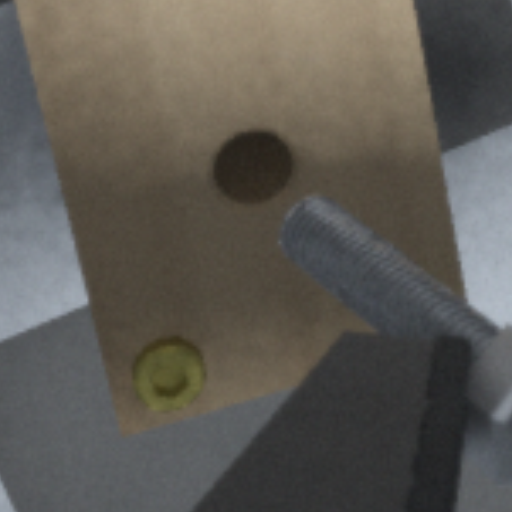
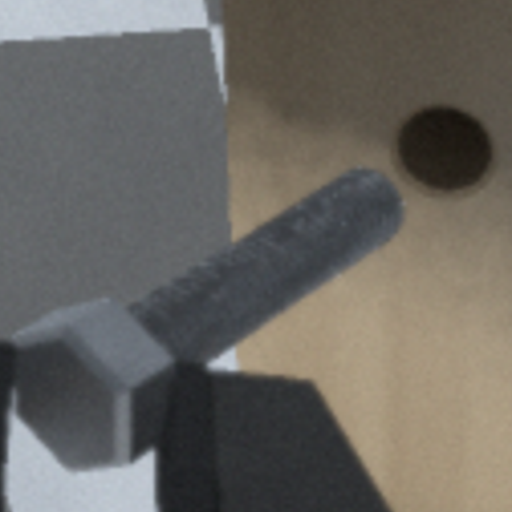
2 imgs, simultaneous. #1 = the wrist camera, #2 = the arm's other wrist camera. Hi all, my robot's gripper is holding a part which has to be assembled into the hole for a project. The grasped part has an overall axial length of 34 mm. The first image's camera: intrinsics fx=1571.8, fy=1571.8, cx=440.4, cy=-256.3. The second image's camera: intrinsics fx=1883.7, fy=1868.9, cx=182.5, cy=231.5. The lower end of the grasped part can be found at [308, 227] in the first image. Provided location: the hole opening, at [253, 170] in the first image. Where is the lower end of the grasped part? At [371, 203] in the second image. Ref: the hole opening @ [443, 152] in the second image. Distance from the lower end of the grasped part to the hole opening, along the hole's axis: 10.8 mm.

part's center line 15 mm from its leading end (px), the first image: [405, 304]
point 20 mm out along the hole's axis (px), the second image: [390, 285]
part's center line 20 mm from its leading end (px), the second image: [202, 314]
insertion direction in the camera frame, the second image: [0.29, -0.49, 0.82]
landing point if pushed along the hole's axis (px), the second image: [401, 137]
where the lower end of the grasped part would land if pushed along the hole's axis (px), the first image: [290, 170]

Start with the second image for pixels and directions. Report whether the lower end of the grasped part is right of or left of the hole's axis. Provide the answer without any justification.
left

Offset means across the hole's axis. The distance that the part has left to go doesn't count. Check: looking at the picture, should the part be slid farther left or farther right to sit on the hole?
Farther right

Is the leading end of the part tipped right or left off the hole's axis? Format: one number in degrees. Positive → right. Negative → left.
20.9

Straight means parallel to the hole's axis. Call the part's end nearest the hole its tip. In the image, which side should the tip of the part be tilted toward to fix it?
Left

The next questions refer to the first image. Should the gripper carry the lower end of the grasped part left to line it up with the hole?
yes

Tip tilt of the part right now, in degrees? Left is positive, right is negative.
+20.7°

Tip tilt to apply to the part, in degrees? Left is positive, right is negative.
-20.7°
